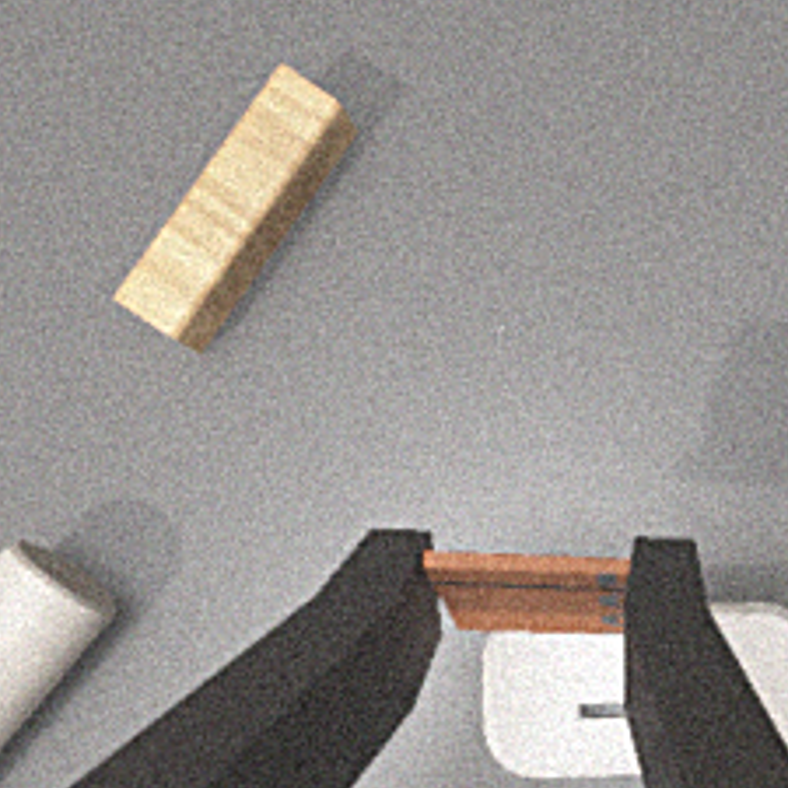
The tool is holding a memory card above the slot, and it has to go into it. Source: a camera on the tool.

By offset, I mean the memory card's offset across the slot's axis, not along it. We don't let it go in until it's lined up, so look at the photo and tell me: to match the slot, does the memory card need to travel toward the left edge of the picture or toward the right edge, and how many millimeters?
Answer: Toward the right edge, 14.8 mm
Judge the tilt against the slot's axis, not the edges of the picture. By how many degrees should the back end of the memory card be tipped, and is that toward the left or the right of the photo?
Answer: 3°, toward the left.
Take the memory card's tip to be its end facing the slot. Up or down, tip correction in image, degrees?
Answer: Up 12°
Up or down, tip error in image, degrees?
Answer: Down 12°
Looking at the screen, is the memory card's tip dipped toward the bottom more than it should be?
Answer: Yes
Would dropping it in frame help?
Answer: Yes
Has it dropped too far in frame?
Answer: No
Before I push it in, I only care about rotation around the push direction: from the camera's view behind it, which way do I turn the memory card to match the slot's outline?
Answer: Counterclockwise
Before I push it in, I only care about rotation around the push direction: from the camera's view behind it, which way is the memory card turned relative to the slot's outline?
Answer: Clockwise
